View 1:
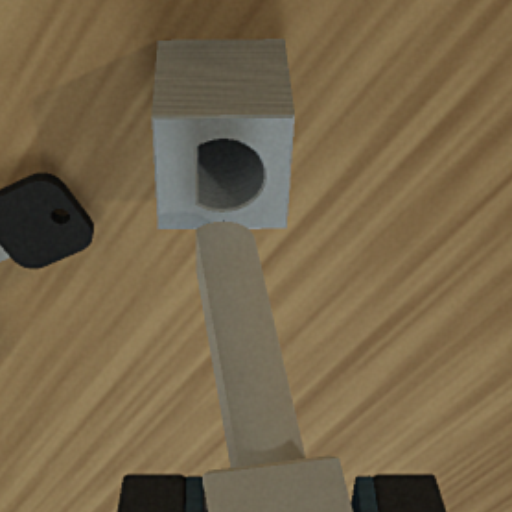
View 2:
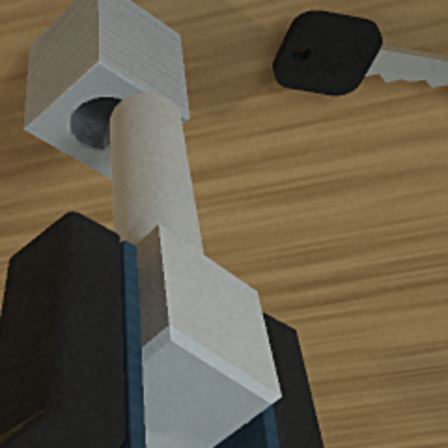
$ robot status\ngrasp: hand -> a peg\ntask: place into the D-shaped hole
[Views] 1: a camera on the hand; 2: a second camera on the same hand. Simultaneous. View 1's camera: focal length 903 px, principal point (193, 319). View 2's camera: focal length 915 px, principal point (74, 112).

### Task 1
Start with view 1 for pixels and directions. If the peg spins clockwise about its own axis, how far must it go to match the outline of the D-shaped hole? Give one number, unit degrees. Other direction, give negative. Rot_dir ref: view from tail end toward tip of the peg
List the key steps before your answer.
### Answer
Across its tip, its midline runs from (190, 248) to (243, 243)
Matched to the D-shaped hole, that would run from (190, 248) to (243, 243)
So it's rolled about 0°
Answer: 0
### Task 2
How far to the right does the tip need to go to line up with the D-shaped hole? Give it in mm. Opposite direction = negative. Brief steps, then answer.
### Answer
Tip at (217, 245), D-shaped hole at (222, 176)
Gap along the axis ≈ 6.2 mm
Pushed straight in, it lands at (216, 223)
Its miss has a component of 6.7 px to the left
Scale that way ≈ 5.89 px/mm
Offset = 6.7 / 5.89 = 1.1 mm
Answer: 1.1
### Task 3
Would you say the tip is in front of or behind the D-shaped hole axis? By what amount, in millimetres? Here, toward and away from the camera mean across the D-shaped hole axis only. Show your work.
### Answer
View 1: tip at (217, 245), D-shaped hole at (222, 176)
View 2: tip at (145, 122), D-shaped hole at (106, 125)
Let g be the gap along the axis, d the offset away from view 1's camera, and s the offset to the right in view 1
s ≈ -1.1 mm
In view 1 it looks 11.5 mm out along the axis: 0.57 g + 0.82 d + 0.01 s = 11.5
In view 2 it looks -0.4 mm out along the axis: 0.7 g - 0.55 d - 0.46 s = -0.4
Solving: g = 6.3 mm, d = 9.7 mm
Answer: 9.7 mm behind
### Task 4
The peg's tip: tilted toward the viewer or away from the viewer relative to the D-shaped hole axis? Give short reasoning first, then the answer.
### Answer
If it were straight, the peg would be seen about 39° from end-on
It's seen about 49° from end-on
Its tail end leans 49 - 39 = 10° away from the viewer, so its tip points toward the viewer
Answer: Toward
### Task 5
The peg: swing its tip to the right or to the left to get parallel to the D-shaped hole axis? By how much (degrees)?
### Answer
8° right
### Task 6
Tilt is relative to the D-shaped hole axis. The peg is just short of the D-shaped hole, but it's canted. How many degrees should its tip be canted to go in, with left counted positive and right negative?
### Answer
-8°
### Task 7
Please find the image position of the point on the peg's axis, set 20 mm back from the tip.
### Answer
(236, 342)
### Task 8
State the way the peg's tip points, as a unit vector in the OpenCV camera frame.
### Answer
[-0.13, -0.79, 0.59]
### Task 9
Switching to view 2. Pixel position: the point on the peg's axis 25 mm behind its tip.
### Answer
(154, 204)
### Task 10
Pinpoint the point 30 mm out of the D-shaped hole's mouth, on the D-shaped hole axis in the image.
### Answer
(108, 250)
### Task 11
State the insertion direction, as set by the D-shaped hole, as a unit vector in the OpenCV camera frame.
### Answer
[0.01, -0.69, 0.73]
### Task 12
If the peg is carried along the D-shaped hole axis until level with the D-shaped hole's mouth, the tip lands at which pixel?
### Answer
(143, 98)
